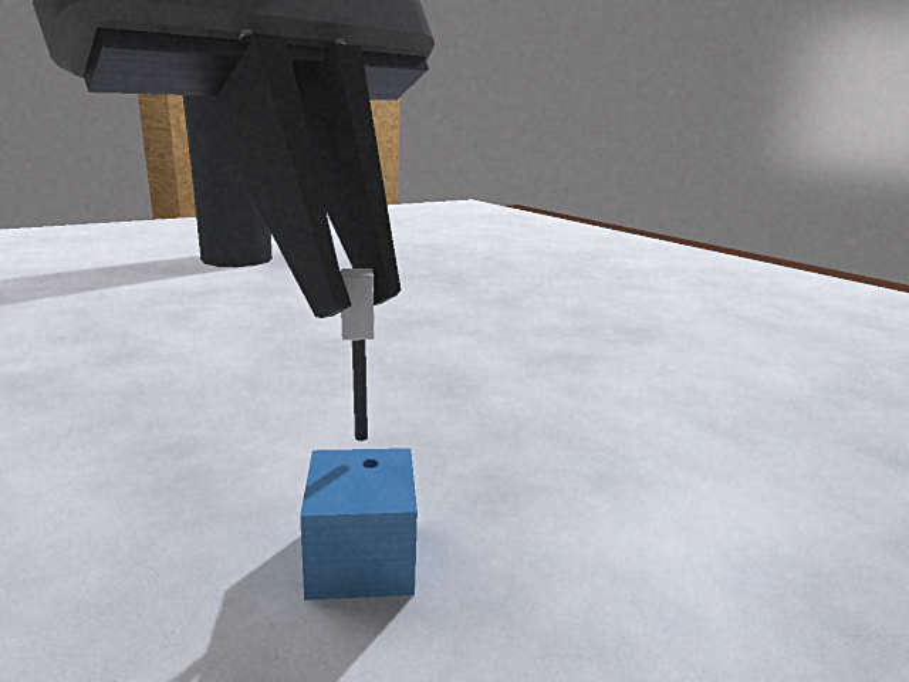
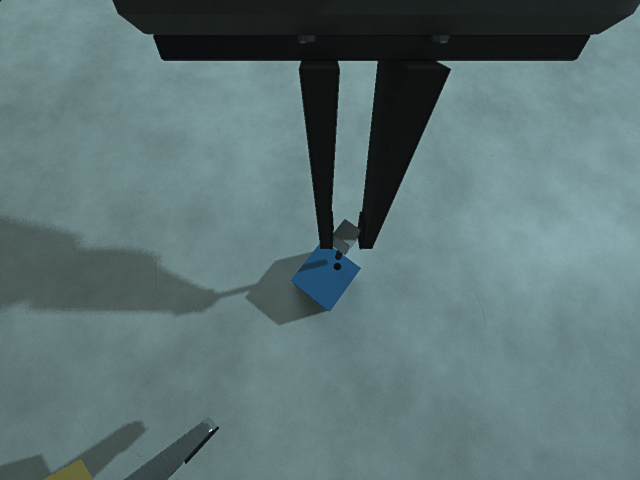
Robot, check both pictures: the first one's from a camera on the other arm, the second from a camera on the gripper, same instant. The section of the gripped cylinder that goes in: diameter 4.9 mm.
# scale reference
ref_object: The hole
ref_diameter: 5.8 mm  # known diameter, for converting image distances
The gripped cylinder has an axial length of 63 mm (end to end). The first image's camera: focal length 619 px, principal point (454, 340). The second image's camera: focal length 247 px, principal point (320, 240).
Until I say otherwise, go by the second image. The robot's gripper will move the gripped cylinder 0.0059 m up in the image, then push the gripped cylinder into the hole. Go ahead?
No. That move goes the wrong way. Move the gripped cylinder 0.0059 m down in the image. Then push it straight in.
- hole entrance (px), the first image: (370, 463)
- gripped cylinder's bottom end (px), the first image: (361, 437)
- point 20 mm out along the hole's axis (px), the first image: (370, 415)
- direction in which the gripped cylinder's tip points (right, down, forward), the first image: [-0.03, 0.93, 0.37]
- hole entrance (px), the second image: (337, 266)
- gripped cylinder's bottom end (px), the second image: (338, 257)
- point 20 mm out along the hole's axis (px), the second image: (339, 261)
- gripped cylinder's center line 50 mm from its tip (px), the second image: (344, 239)
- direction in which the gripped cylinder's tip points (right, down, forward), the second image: [0.00, 0.26, 0.96]
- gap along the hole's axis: 0.0081 m
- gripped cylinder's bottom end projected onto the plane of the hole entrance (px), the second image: (337, 259)
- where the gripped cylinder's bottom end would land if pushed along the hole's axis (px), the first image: (361, 456)
